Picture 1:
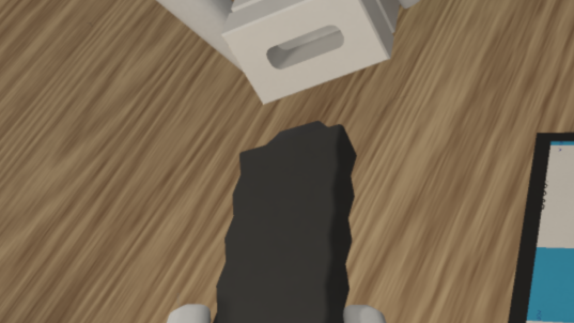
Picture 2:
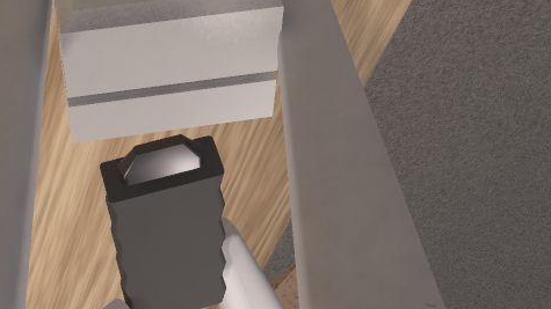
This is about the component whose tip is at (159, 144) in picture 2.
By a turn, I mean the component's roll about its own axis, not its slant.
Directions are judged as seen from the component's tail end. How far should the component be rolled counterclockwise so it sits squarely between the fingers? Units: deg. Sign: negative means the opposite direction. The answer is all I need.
-23
